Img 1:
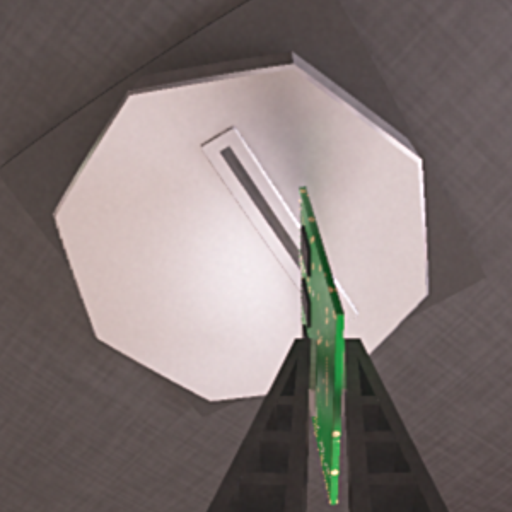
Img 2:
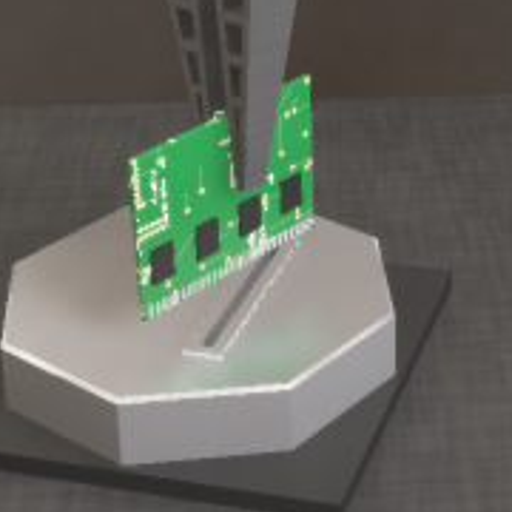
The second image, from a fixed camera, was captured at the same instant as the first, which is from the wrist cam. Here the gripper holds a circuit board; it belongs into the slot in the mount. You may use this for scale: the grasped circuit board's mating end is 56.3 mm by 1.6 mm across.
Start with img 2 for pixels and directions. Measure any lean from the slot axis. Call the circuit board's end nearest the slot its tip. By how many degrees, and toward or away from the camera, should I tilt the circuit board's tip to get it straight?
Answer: 7 degrees, toward the camera.

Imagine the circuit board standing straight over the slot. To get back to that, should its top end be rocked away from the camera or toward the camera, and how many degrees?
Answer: Away from the camera, 7 degrees.

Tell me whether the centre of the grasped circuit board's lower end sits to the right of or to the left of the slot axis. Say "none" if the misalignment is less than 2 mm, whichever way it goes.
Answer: left

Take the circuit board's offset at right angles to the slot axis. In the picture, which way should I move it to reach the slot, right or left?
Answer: right

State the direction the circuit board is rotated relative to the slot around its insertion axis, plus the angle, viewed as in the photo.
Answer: clockwise, 30°

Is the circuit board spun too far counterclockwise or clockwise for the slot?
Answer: Clockwise

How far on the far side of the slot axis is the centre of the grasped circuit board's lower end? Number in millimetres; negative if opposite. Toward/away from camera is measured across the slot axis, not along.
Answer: -8.6

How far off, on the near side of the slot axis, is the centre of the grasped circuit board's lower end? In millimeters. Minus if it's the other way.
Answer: 8.6

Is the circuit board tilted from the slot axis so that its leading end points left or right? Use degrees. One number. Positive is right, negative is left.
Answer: 0

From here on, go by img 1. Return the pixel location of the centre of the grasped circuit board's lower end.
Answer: (303, 285)

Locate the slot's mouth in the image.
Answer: (284, 238)

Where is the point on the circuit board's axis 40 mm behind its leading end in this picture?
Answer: (330, 399)

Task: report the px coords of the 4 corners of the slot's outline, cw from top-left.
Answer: (218, 151), (229, 145), (342, 312), (332, 317)

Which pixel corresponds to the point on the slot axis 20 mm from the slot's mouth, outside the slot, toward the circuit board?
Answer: (286, 277)

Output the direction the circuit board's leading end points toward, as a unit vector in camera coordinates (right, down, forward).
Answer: [-0.17, -0.47, 0.87]

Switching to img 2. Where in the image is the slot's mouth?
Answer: (246, 288)

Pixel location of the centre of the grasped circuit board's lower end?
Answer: (230, 271)

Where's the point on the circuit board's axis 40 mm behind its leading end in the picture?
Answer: (223, 141)

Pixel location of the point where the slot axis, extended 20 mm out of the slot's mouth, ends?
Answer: (243, 221)

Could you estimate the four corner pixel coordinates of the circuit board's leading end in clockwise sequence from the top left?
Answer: (143, 318), (307, 225), (311, 228), (147, 321)

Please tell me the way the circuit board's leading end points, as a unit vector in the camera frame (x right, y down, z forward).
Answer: [-0.04, 0.87, 0.49]

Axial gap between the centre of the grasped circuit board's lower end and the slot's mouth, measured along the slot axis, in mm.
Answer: 10.3 mm

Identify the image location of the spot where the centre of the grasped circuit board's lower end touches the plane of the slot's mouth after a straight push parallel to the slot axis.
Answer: (232, 306)

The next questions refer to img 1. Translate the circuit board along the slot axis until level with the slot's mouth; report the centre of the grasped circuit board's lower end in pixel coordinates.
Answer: (301, 265)

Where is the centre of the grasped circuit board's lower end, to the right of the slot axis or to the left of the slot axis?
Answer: right

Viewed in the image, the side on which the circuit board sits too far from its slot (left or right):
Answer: Right
